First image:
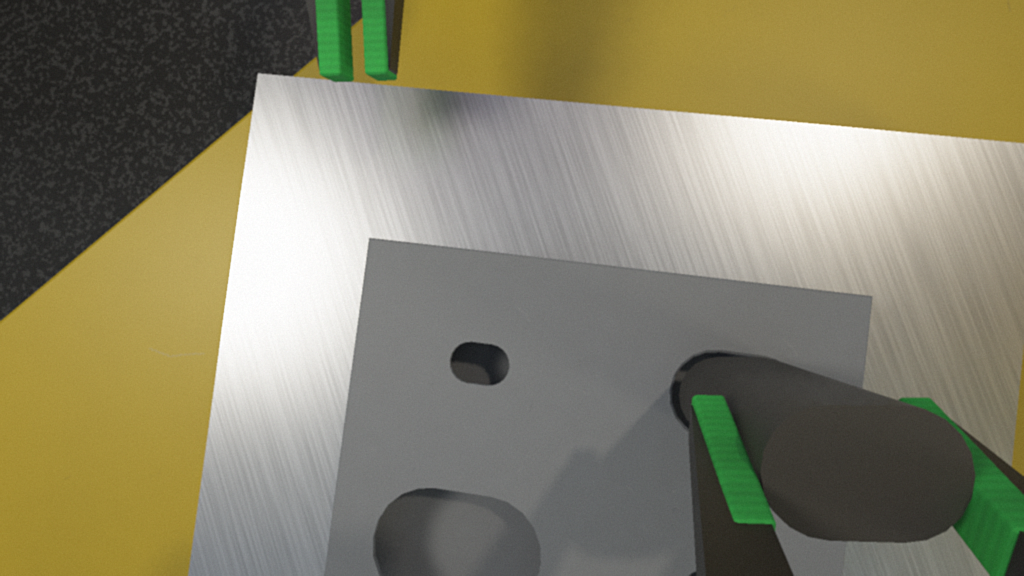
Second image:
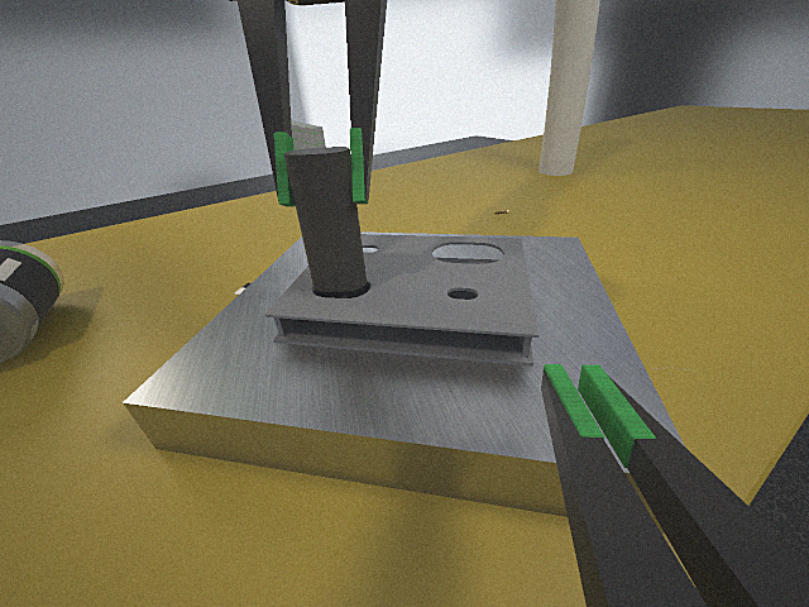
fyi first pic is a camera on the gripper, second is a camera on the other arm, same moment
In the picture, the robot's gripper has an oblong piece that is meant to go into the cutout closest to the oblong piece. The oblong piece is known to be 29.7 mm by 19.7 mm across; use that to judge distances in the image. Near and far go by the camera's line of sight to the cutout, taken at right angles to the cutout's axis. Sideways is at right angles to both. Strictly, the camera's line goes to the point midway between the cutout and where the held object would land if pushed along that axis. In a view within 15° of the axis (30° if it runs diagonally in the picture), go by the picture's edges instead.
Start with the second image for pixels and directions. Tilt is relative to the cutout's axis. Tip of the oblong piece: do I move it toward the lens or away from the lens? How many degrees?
Away from the lens, 2°
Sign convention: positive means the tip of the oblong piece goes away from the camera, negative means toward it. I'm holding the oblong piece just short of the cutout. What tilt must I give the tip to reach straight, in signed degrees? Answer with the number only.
2
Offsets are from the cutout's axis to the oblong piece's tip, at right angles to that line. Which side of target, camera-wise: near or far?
Near.
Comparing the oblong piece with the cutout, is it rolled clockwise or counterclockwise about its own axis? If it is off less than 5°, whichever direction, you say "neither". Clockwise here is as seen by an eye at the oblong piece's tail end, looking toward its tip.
Counterclockwise
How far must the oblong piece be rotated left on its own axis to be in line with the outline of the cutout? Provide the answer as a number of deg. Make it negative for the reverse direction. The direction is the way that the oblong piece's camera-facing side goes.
7
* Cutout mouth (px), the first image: (736, 398)
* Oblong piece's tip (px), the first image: (739, 396)
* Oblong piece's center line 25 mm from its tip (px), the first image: (771, 416)
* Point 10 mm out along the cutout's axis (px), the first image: (746, 403)
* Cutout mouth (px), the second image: (341, 286)
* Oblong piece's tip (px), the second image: (340, 282)
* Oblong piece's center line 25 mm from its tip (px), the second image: (332, 239)
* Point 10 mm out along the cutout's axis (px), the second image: (338, 270)
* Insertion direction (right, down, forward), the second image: [0.05, 0.83, 0.55]
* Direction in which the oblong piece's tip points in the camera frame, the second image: [0.06, 0.85, 0.52]
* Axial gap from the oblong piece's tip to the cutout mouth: 3 mm
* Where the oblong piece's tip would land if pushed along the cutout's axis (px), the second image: (340, 287)
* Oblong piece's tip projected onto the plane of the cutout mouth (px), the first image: (736, 395)
